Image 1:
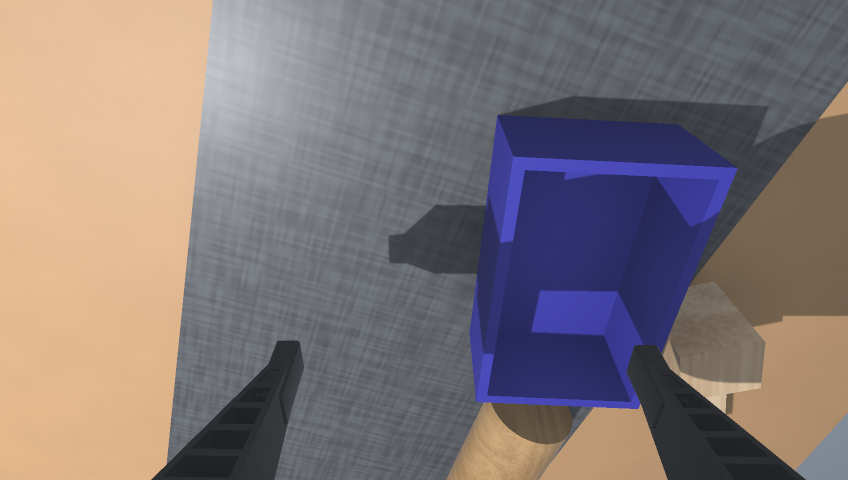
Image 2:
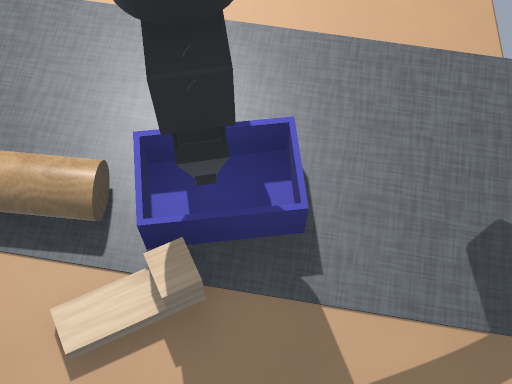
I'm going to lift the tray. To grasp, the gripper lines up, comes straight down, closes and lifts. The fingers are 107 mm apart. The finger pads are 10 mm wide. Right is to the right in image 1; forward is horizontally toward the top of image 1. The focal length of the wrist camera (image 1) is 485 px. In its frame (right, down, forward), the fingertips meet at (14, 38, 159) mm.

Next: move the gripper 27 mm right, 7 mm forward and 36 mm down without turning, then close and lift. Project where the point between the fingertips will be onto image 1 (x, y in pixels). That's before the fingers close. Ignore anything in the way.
(532, 274)

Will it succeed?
Yes.
